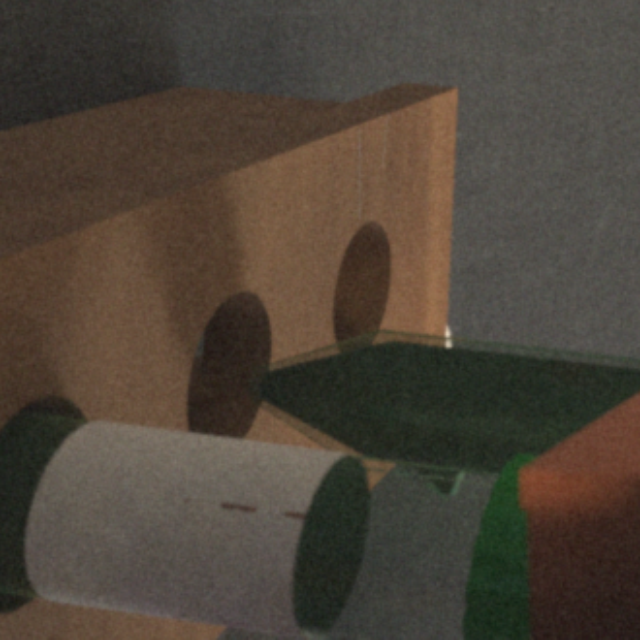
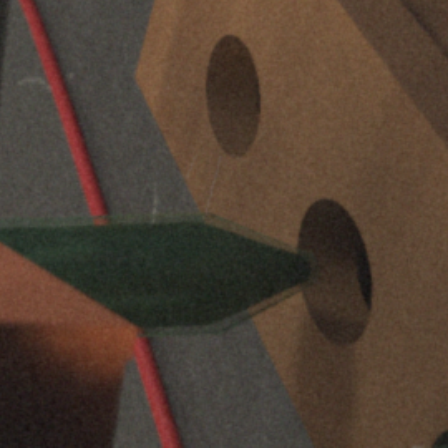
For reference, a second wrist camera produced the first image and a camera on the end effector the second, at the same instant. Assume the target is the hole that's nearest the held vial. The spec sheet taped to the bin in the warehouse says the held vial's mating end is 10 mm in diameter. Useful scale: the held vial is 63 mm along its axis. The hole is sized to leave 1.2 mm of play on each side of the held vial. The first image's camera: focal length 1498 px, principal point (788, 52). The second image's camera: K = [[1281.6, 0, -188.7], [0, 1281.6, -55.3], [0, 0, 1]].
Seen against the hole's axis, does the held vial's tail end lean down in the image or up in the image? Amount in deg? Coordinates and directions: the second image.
Down, 0.2 degrees
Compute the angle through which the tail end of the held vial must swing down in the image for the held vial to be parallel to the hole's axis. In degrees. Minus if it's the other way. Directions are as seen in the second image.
-0.2
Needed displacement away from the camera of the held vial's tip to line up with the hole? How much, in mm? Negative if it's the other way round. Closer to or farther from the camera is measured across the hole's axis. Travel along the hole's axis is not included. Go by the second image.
0.4
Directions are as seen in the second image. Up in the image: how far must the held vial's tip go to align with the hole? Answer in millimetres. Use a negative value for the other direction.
-0.3
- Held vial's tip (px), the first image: (256, 384)
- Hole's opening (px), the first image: (231, 374)
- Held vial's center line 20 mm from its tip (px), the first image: (518, 416)
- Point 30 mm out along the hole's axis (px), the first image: (628, 424)
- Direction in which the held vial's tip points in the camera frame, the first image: [-0.99, -0.08, 0.13]
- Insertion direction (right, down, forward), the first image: [-0.99, -0.09, 0.13]
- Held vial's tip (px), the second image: (312, 268)
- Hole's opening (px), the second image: (332, 271)
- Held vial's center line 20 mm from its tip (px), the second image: (86, 277)
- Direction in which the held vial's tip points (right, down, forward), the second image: [0.99, -0.01, 0.12]
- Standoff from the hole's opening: 2.0 mm
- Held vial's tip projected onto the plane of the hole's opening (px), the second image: (334, 267)
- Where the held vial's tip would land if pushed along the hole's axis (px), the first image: (231, 381)
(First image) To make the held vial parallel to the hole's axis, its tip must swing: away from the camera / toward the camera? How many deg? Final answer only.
Toward, 0.1 degrees
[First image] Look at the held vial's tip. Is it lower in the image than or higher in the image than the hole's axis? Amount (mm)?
Lower, 0.5 mm
